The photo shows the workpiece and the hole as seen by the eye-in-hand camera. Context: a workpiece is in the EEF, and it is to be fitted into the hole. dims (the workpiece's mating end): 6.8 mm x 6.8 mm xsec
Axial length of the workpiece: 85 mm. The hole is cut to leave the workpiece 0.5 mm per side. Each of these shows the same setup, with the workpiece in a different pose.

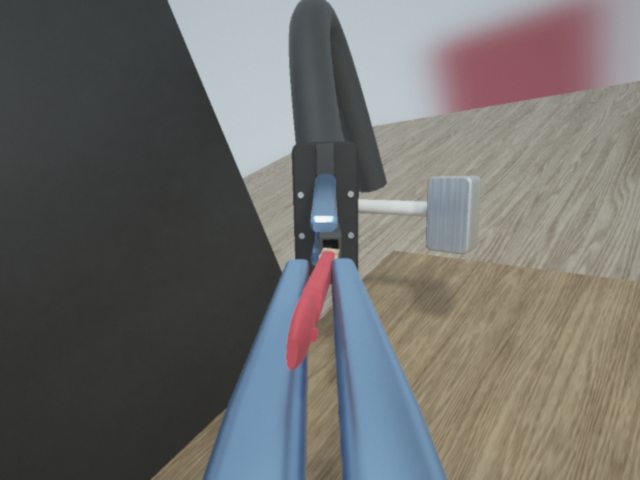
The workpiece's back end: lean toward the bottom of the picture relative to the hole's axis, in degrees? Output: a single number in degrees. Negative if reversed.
0
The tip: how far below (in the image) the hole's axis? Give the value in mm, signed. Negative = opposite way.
-1.5
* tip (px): (330,256)
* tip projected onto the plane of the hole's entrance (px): (330,244)
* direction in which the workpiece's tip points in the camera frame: [0.13, -0.20, 0.97]
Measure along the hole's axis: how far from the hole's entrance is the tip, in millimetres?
Can't tell exactly from nearly end-on: roughly 21 to 41 mm. A look from the side would help.

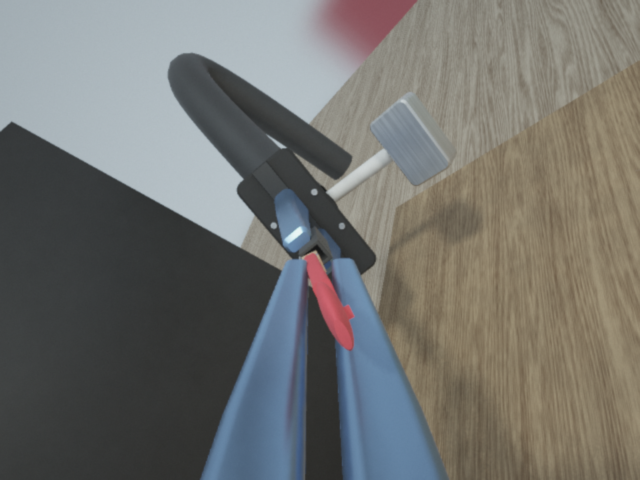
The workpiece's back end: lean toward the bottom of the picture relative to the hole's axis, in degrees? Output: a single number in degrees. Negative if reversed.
-3
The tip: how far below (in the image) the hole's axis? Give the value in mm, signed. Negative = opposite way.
0.3
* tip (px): (312,260)
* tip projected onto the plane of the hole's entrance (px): (311,257)
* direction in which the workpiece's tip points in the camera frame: [-0.09, -0.12, 0.99]
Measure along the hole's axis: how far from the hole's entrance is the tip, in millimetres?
Can't tell exactly from nearly end-on: roughly 4 to 22 mm. A look from the side would help.

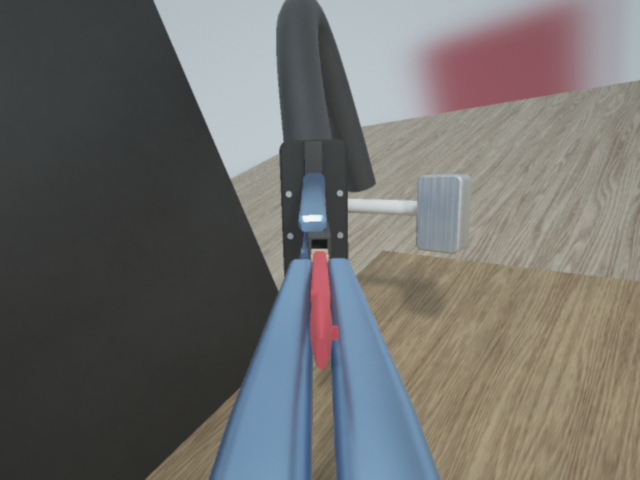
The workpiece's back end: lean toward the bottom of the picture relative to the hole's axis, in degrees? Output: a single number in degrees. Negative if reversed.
0
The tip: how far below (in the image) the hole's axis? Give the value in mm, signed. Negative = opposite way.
0.0
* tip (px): (319,256)
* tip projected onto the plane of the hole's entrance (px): (319,247)
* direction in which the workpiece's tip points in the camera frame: [0.00, -0.20, 0.98]
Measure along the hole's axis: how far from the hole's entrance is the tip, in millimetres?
Can't tell exactly from nearly end-on: roughly 15 to 33 mm. A look from the side would help.

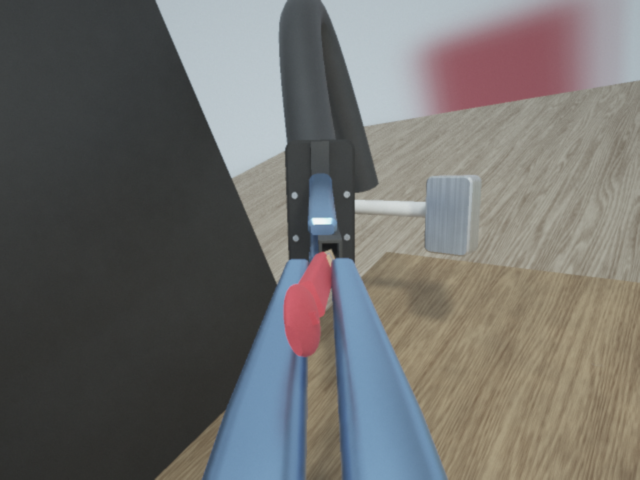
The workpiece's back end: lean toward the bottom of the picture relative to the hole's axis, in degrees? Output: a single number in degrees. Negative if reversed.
-3
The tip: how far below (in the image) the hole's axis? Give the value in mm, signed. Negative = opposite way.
0.8
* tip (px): (327,259)
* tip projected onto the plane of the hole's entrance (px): (326,253)
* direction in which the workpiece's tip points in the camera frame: [0.10, -0.15, 0.98]
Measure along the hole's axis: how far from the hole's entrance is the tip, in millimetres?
Can't tell exactly from nearly end-on: roughly 8 to 27 mm. A look from the side would help.
